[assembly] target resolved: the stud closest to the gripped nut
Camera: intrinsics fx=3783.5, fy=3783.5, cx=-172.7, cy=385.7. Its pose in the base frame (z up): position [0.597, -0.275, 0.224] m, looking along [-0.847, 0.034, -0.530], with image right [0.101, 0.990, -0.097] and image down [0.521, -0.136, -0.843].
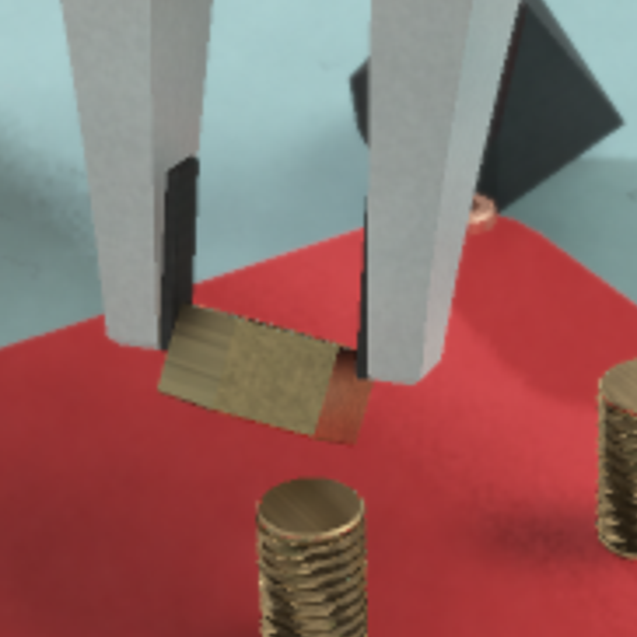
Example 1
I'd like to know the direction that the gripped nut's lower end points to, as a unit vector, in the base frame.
[0.42, -0.39, -0.82]
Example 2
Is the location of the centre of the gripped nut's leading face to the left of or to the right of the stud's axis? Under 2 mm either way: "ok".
left
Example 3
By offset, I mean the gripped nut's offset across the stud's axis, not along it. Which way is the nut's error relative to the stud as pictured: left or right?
Left
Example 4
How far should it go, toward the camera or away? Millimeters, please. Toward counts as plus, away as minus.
+4 mm
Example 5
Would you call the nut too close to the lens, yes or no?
No
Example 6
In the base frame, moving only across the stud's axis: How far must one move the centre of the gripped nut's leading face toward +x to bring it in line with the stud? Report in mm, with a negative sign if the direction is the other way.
+5
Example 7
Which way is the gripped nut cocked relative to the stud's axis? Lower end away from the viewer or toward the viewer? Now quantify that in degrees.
30 degrees toward
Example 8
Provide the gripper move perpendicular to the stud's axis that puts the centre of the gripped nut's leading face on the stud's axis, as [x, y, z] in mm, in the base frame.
[4.7, 3.8, 0.0]
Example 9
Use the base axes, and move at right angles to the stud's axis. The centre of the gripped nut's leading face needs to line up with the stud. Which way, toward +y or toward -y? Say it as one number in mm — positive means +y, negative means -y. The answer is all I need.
+4
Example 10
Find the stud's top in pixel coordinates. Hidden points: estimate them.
(310, 505)
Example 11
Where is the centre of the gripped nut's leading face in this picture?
(255, 419)
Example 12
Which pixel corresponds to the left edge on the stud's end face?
(256, 507)
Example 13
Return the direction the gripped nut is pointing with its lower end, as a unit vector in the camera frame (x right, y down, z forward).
[-0.26, 0.96, 0.07]
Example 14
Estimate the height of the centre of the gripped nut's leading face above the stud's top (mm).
7
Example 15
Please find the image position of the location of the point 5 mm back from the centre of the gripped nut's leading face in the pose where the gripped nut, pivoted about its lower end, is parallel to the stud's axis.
(253, 372)
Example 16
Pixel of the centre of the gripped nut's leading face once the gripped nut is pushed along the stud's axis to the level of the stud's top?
(258, 482)
